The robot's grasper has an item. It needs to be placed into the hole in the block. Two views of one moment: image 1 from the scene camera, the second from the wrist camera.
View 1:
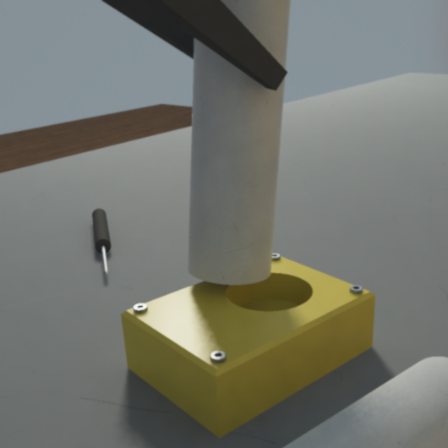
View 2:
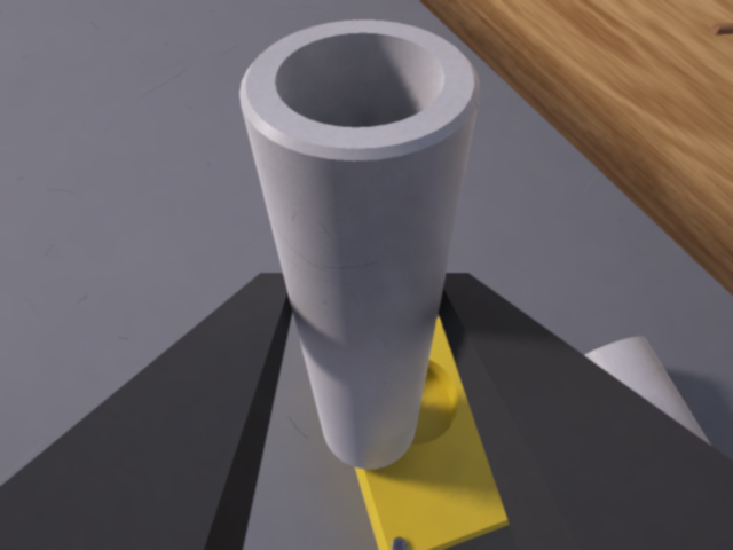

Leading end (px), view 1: [229, 270]
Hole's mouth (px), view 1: [269, 290]
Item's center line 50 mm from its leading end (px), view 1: [235, 149]
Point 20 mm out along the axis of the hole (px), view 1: [268, 244]
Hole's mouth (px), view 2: [412, 397]
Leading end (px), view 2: [369, 420]
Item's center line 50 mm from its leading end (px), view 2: [367, 358]
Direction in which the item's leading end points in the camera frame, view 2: [0.02, 0.59, 0.80]
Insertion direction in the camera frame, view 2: [-0.03, 0.50, 0.87]
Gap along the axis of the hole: 4.3 mm
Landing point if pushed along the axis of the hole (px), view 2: [368, 423]
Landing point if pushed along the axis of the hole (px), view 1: [230, 279]
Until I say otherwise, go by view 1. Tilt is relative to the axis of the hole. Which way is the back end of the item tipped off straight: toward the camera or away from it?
The back end is tipped away from the camera.
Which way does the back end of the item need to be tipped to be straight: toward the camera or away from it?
The back end needs to be tipped toward the camera.
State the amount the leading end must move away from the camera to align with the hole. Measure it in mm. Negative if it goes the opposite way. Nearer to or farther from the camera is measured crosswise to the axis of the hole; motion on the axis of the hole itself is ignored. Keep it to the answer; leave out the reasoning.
-12.0
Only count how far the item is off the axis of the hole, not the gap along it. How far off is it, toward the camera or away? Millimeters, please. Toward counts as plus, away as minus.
-12.0 mm
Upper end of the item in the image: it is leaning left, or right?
right
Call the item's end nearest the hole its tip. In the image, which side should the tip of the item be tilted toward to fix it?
Right
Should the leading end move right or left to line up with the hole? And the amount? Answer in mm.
Right, 16.0 mm
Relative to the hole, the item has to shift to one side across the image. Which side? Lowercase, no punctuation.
right
